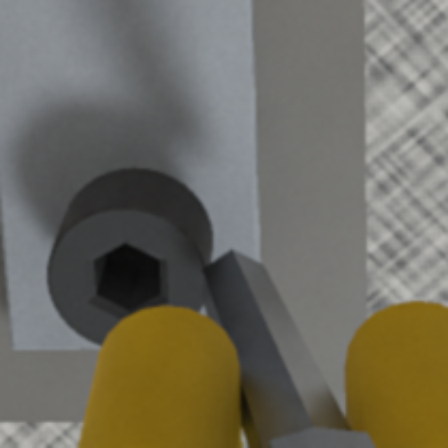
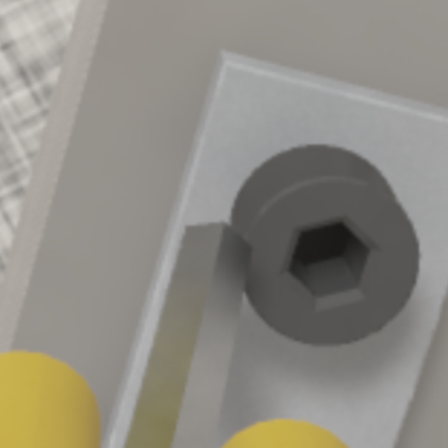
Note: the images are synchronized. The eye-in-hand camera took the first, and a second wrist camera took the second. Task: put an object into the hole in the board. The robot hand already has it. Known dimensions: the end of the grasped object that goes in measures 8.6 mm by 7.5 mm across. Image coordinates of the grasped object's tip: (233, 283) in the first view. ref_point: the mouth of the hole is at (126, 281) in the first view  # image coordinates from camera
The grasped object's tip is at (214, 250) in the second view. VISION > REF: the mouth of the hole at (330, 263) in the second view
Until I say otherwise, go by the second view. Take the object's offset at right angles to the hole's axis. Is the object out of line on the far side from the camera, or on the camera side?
On the camera side, 6.7 mm.
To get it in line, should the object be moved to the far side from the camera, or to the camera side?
To the far side from the camera, 6.7 mm.
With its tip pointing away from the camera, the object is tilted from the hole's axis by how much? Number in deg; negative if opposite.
-7
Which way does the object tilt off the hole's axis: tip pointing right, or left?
Right
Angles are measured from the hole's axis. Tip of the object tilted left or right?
Right
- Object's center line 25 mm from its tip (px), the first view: (257, 340)
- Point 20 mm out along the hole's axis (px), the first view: (104, 370)
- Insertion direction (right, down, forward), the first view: [0.04, -0.26, 0.96]
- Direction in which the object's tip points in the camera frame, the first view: [-0.11, 0.00, 0.99]
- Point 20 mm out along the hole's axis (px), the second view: (364, 343)
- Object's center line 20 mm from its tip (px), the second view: (187, 365)
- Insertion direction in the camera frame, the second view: [-0.02, -0.22, 0.98]
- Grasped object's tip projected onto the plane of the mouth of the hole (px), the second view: (212, 241)
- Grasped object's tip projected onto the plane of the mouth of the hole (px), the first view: (234, 273)
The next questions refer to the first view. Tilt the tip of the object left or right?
Right
